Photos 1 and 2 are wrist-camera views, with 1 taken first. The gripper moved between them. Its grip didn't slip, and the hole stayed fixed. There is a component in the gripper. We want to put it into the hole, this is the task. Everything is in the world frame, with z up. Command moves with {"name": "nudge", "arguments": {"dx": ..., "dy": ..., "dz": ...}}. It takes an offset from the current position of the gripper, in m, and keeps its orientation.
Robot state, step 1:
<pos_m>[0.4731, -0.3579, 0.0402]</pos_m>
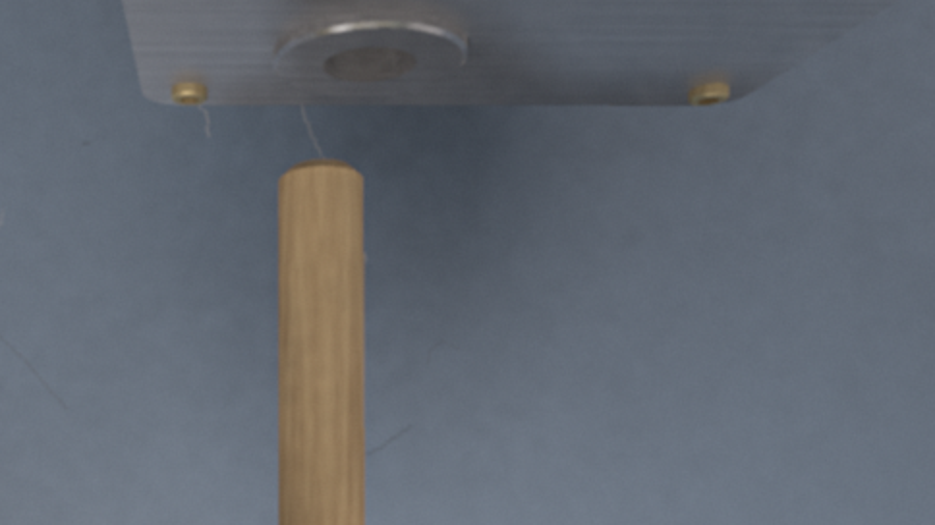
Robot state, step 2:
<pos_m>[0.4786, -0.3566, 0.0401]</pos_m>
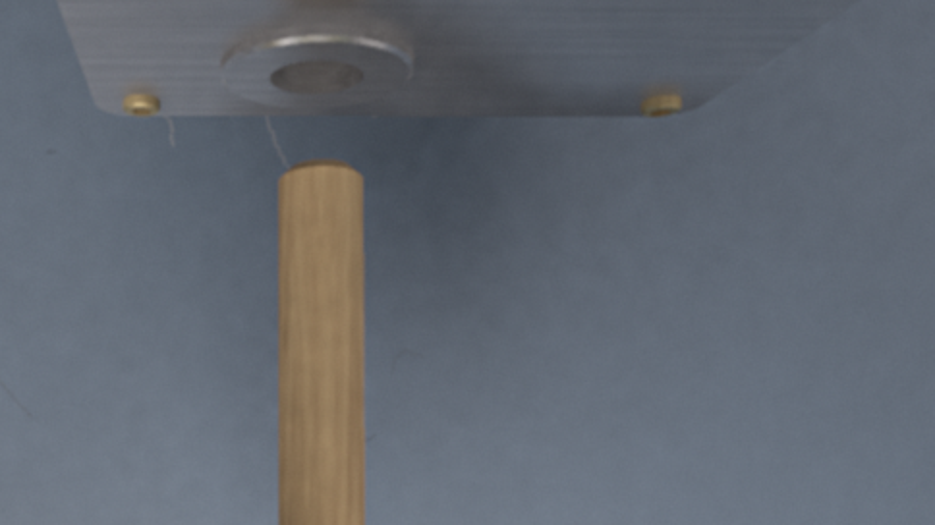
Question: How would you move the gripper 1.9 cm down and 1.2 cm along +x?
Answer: {"name": "nudge", "arguments": {"dx": 0.0120, "dy": 0.0000, "dz": -0.0190}}
